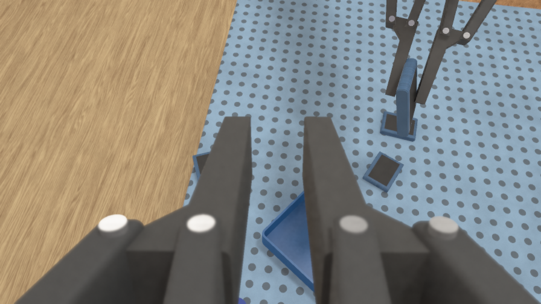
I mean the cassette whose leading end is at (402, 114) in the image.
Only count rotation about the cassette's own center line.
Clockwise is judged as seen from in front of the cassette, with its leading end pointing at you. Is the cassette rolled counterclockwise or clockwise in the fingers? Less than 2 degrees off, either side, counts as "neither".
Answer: counterclockwise

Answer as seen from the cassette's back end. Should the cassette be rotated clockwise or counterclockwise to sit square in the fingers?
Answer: counterclockwise

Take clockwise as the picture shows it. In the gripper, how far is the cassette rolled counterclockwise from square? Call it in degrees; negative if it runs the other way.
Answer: 15

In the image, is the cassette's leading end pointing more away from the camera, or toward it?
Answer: toward

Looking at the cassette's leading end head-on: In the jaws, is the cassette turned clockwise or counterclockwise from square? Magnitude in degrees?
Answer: 15 degrees counterclockwise
